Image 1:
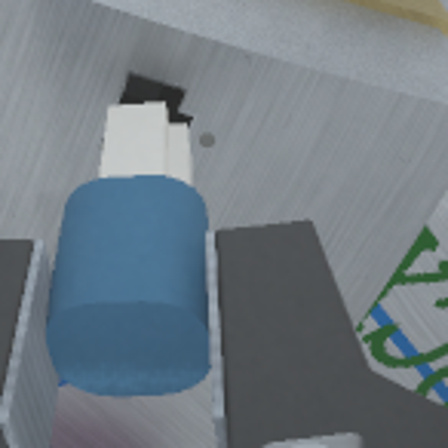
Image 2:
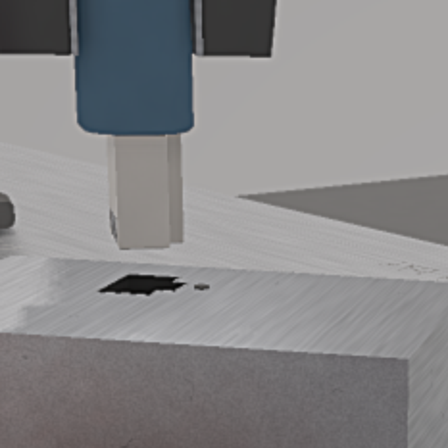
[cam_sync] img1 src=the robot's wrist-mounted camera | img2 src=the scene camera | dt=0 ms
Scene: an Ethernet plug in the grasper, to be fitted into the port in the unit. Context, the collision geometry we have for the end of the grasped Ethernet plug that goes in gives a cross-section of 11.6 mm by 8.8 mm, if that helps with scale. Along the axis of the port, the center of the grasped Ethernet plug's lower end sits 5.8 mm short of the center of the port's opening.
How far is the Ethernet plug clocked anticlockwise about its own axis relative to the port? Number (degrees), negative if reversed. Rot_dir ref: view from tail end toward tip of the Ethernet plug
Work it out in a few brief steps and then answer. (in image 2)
Across its tip, its midline runs from (105, 241) to (173, 240)
Matched to the port, that would run from (107, 239) to (171, 242)
So it's rolled about 26° anticlockwise
Answer: 26

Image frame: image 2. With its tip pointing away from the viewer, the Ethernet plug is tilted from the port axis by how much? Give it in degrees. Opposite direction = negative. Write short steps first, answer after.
If it were straight, the Ethernet plug would be seen about 80° from end-on
It's seen about 79° from end-on
Its tail end leans 80 - 79 = 1° toward the viewer, so its tip points away from the viewer
Answer: 1

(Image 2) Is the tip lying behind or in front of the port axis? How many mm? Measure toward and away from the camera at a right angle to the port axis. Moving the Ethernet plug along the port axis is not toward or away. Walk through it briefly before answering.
Image 2: tip at (139, 241), port at (139, 284)
Image 1: tip at (142, 142), port at (142, 120)
Let g be the gap along the axis, d the offset away from image 2's camera, and s the offset to the right in image 2
s ≈ 0.3 mm
In image 2 it looks 5.8 mm out along the axis: 0.98 g + 0.2 d = 5.8
In image 1 it looks 2.7 mm out along the axis: 0.56 g - 0.83 d - 0.05 s = 2.7
Solving: g = 5.8 mm, d = 0.6 mm
Answer: 0.6 mm behind
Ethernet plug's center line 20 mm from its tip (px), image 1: (135, 255)
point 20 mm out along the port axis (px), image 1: (135, 222)
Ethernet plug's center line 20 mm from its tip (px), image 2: (134, 89)
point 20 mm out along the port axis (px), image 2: (134, 134)
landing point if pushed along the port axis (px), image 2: (141, 283)
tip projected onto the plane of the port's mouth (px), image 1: (144, 116)
